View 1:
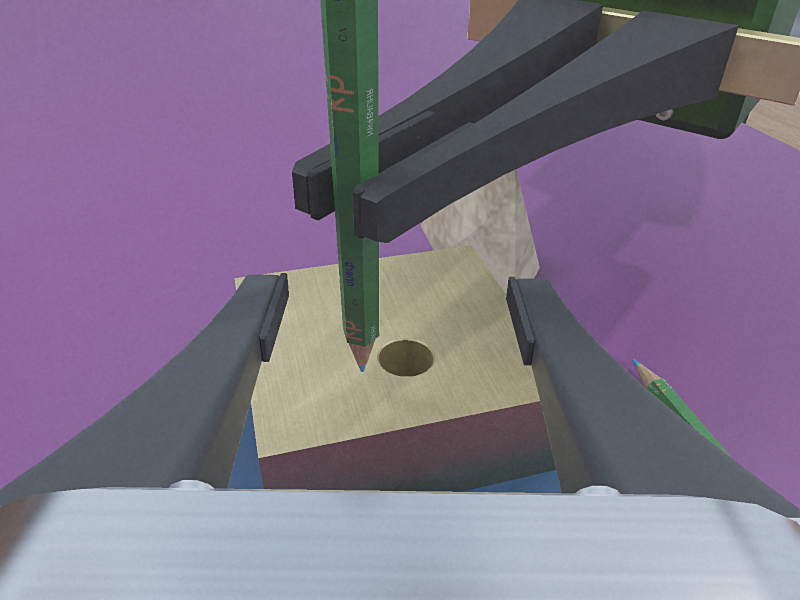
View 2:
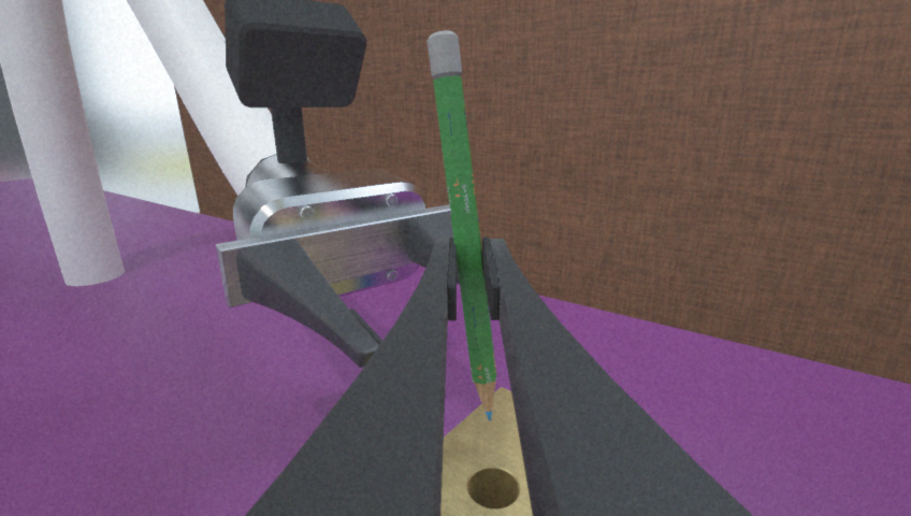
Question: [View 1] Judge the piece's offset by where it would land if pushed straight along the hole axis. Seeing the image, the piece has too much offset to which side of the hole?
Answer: The left
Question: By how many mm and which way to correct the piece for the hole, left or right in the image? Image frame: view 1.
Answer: 10.4 mm right
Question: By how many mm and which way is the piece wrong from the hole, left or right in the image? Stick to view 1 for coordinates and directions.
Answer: 10.4 mm left
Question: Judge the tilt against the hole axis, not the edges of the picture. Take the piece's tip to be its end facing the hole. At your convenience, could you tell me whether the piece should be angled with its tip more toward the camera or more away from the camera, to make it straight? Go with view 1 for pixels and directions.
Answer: Toward
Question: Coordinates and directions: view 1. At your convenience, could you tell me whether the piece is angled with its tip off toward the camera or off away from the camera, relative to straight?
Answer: Away
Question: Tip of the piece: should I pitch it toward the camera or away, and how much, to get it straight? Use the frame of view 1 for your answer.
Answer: Toward, 11°
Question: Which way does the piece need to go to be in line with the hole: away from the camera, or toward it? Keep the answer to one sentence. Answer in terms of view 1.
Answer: It needs to go away from the camera.
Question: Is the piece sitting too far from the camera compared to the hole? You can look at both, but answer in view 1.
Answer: No
